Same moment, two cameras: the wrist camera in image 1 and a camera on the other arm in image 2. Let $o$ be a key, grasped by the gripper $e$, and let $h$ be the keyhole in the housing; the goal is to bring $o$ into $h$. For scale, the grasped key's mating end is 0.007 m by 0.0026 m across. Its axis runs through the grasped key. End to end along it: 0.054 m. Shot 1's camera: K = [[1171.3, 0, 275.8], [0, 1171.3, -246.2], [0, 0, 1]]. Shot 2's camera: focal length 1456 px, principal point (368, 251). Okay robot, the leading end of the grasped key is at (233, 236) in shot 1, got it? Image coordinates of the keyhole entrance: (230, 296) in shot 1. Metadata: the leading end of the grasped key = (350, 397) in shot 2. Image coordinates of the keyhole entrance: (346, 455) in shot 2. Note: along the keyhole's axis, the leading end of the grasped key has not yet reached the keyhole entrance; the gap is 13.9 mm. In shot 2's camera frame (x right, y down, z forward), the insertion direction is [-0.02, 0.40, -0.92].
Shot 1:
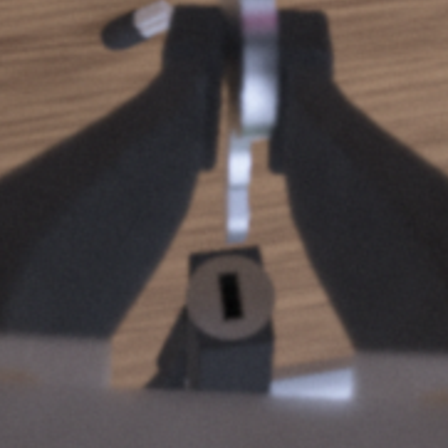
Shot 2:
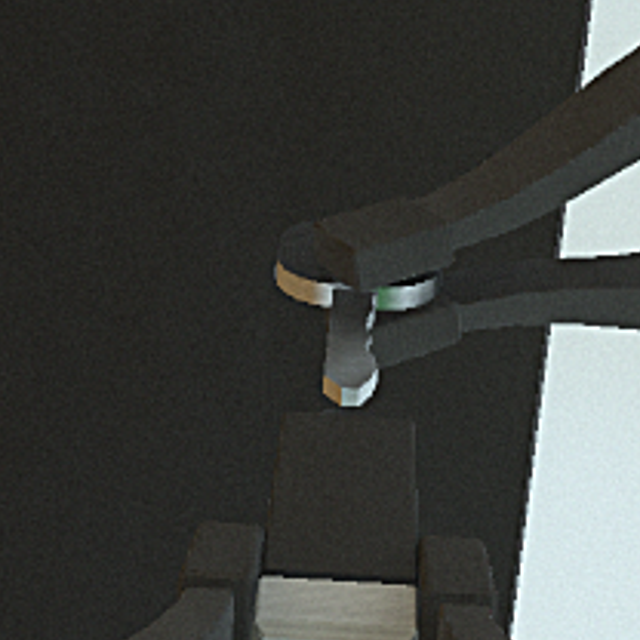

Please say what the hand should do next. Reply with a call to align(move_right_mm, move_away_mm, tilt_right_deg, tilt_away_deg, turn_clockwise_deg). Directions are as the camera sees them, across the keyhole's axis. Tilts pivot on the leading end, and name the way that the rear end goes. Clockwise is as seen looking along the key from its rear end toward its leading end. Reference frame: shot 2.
align(0.0, -0.1, 0, 0, 0)
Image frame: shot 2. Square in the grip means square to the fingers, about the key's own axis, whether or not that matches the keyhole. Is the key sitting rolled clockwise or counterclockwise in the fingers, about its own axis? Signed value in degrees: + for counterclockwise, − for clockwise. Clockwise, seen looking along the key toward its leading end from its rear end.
10
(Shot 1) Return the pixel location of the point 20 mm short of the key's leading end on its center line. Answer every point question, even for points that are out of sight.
(238, 139)
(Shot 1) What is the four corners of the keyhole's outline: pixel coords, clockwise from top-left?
(217, 273), (237, 271), (244, 319), (223, 321)
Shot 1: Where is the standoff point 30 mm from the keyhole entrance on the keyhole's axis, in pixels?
(237, 159)
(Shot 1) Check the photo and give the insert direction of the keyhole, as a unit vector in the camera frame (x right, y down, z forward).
[-0.05, 0.84, 0.54]
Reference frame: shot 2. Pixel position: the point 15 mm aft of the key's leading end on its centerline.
(353, 342)
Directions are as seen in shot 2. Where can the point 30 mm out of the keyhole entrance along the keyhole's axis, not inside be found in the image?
(353, 338)
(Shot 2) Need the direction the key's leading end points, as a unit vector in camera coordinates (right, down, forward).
[-0.02, 0.40, -0.92]
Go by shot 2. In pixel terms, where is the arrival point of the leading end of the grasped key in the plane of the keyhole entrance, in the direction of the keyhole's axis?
(346, 456)
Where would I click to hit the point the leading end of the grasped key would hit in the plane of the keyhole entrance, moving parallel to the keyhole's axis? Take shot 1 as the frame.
(231, 296)
